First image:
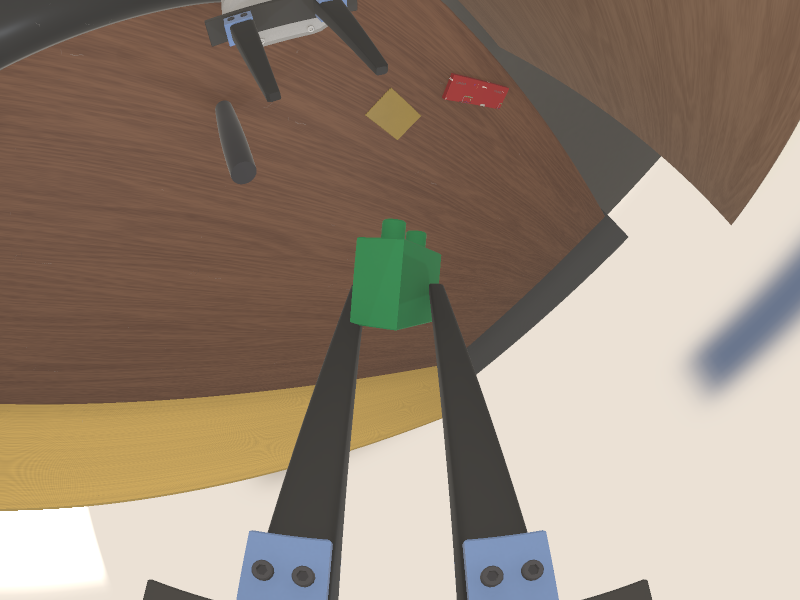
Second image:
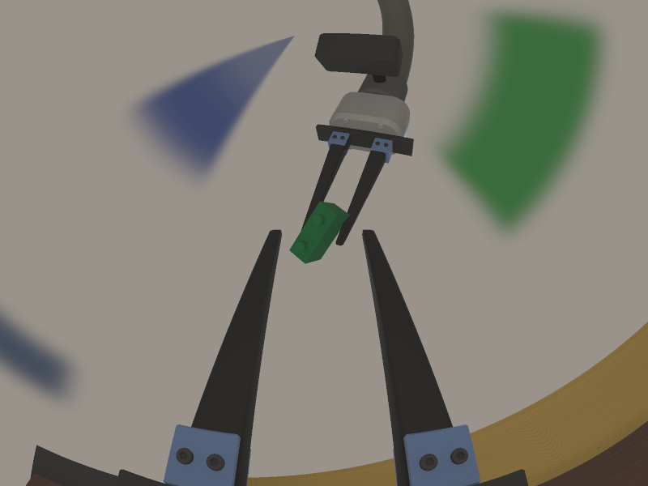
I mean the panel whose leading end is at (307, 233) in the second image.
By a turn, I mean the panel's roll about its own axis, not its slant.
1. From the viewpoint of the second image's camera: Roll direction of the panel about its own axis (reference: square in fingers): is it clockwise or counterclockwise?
Clockwise
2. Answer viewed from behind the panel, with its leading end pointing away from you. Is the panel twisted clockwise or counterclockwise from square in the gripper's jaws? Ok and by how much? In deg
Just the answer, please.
Counterclockwise, 22°
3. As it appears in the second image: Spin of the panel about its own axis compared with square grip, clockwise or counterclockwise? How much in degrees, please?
Clockwise, 22°
